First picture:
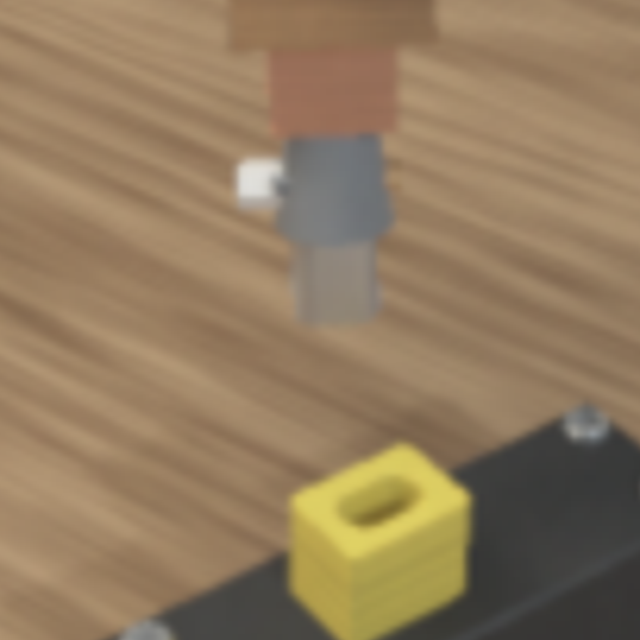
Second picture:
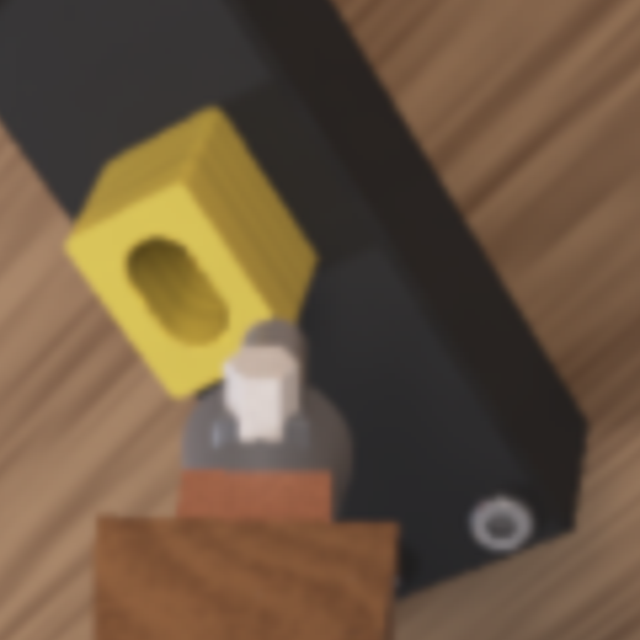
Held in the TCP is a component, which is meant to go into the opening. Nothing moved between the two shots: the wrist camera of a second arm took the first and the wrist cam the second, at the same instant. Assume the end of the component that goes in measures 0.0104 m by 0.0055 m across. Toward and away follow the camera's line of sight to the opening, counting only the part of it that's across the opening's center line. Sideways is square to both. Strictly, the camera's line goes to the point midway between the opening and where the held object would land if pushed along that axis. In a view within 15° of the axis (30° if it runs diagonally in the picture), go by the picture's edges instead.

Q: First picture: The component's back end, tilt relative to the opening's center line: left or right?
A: left
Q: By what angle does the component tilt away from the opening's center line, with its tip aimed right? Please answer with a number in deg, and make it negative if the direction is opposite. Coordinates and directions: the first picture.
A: 2
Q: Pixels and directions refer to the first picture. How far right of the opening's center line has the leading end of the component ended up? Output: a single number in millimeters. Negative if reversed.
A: -6.0
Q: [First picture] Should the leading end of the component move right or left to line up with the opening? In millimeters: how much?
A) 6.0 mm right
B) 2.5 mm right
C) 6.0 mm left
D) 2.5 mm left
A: A
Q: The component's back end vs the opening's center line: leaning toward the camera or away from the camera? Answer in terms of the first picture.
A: away
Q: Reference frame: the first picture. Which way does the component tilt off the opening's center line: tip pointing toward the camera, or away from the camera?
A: toward
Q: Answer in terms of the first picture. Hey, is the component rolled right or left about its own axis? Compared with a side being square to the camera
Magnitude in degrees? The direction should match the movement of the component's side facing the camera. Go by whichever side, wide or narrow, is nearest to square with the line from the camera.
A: right, 3°
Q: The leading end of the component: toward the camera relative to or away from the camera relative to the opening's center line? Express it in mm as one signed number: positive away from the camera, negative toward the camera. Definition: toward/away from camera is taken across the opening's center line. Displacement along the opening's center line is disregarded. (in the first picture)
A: 12.2
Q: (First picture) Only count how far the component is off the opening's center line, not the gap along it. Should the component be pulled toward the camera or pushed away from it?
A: pulled
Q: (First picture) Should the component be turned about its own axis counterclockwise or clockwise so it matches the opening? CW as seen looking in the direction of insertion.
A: counterclockwise
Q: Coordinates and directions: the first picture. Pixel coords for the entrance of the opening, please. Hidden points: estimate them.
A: x=380, y=499
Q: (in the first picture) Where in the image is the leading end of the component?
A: x=336, y=315
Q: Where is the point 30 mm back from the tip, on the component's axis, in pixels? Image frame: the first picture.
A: x=331, y=86
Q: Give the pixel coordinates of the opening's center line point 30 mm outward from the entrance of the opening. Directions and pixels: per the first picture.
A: x=386, y=303
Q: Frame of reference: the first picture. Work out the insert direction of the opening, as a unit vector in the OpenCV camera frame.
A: [-0.01, 0.77, 0.64]
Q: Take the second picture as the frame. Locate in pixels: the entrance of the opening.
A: x=177, y=294
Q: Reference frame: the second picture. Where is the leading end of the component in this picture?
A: x=274, y=371
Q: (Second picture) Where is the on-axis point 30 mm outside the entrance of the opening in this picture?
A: x=98, y=478
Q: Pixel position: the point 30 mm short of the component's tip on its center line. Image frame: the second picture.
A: x=254, y=583
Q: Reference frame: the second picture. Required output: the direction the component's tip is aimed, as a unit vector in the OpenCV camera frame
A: [0.03, -0.64, 0.76]
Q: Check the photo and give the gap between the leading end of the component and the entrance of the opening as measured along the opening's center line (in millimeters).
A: 19.1 mm
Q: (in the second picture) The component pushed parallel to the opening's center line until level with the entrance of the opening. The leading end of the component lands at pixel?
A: x=313, y=258
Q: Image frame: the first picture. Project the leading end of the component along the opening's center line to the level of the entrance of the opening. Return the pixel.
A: x=334, y=435
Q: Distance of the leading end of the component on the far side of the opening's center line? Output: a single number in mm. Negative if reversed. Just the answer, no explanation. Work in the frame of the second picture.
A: -8.9
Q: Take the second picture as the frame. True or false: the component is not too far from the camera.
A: True
